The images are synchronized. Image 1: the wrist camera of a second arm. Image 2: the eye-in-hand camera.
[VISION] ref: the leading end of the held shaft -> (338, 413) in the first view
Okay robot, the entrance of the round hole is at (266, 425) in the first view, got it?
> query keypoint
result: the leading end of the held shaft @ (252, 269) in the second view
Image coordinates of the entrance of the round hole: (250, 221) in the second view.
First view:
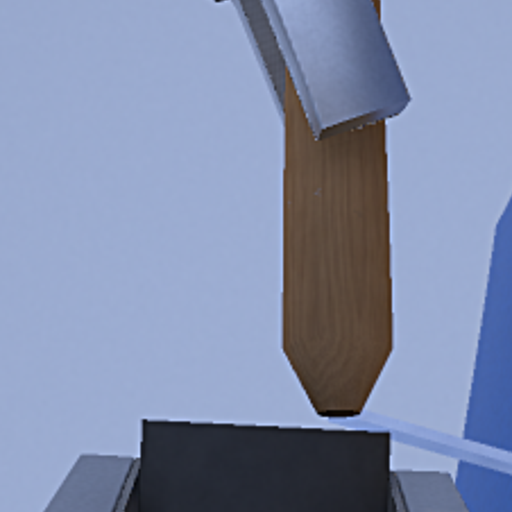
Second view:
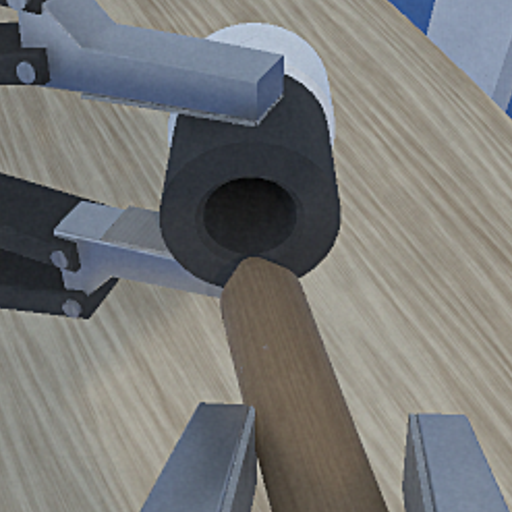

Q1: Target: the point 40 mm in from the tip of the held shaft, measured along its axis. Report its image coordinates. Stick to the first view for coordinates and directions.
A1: (335, 148)
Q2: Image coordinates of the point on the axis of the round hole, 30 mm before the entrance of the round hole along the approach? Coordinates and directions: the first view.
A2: (279, 206)
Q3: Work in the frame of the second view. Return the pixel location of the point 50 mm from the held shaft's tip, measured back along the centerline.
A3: (317, 476)
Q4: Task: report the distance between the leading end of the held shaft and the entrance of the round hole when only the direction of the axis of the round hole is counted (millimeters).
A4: 2.1 mm
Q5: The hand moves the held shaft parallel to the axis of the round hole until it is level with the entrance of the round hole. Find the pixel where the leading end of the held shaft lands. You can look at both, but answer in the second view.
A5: (252, 262)
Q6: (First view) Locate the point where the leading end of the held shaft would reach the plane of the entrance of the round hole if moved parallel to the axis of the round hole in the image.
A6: (338, 429)
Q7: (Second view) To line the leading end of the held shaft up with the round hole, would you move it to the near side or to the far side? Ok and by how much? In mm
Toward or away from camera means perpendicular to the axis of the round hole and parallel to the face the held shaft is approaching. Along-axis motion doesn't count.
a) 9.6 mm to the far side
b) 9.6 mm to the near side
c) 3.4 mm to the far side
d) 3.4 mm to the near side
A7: b
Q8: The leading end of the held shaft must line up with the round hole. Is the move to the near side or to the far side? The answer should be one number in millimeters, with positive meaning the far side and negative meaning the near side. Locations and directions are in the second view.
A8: -9.6
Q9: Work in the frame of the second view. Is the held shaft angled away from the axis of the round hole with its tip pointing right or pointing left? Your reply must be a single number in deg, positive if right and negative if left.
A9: -10
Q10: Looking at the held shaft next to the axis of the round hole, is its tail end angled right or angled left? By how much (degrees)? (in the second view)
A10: right, 10°
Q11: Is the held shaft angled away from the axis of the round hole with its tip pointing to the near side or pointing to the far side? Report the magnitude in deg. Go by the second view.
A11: far side, 3°
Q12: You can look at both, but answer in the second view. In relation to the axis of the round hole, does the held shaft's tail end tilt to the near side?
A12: yes
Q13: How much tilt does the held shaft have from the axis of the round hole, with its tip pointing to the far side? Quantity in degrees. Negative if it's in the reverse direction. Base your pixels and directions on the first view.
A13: -10
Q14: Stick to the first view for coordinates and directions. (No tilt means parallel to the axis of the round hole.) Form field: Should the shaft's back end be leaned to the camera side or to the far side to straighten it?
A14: The back end should be leaned 10° to the camera side.
